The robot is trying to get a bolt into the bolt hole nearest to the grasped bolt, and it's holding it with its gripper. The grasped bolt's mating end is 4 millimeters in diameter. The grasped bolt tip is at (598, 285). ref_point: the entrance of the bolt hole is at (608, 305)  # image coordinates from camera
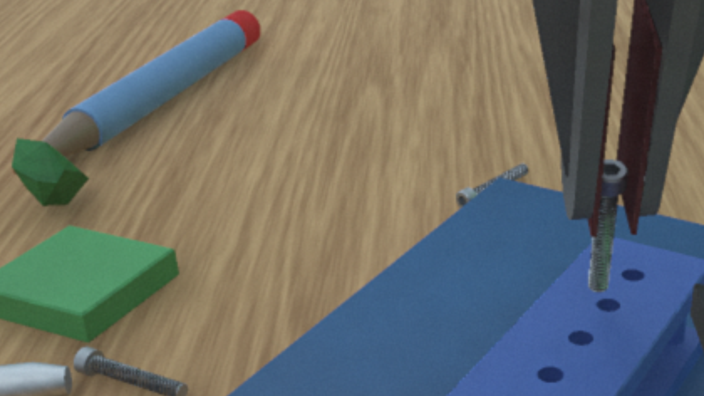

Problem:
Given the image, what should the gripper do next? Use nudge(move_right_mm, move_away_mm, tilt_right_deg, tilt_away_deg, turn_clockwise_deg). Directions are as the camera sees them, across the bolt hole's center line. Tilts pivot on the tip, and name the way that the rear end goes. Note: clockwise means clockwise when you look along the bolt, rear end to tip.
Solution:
nudge(2.1, 0.6, -3, 15, 0)
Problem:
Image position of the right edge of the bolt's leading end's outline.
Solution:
(608, 286)
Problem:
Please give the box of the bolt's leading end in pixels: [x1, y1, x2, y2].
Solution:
[588, 278, 608, 293]
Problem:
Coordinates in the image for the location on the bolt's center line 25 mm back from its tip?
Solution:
(608, 187)
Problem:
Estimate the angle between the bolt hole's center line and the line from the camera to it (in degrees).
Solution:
57°
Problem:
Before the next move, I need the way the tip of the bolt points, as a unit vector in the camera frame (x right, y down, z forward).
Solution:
[-0.01, 0.72, 0.69]
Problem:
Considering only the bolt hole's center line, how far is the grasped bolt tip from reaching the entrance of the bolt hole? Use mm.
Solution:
4.6 mm
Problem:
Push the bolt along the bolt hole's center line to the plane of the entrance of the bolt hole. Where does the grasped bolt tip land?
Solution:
(597, 306)
